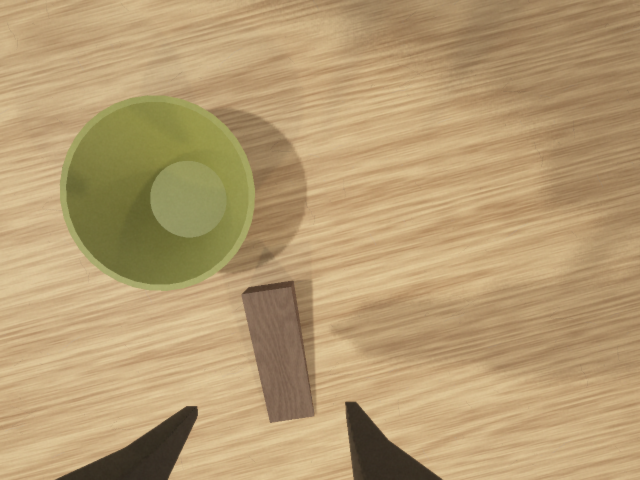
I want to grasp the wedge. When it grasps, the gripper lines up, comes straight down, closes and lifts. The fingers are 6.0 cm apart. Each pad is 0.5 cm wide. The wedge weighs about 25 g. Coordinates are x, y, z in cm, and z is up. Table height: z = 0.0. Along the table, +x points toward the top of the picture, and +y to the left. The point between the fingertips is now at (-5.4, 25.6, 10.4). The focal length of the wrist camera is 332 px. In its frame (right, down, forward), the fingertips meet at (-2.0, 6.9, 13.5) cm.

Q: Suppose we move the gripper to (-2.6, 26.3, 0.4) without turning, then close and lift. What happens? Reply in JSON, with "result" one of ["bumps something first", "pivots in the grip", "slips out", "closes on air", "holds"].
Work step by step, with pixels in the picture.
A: Open fingertips: (237, 289) and (323, 286)
Their height above the table: 0.4 cm
Way in: clear.
The fingers overlap it by 1.9 cm from their tips.
Width at the pads: 3.2 cm
Once gripped, the pads press on it head-on.
Weight: about 25 g
Center of mass: (277, 338), 3.6 cm horizontally from the middle of where it's gripped
The pads can hold that.
Answer: {"result": "holds"}

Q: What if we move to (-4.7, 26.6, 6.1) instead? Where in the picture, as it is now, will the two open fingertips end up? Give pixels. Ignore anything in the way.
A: (208, 350) and (320, 347)

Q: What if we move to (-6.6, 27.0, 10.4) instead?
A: (162, 439) and (309, 434)

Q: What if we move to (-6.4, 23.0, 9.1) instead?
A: (267, 416) and (401, 412)

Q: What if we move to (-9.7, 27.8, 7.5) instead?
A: (176, 460) and (296, 457)

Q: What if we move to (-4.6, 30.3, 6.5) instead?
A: (133, 352) and (249, 349)

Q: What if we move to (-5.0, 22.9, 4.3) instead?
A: (280, 343) and (382, 340)

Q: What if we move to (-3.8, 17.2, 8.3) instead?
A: (392, 350) and (520, 346)

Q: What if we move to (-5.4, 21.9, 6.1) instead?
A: (294, 364) and (406, 361)
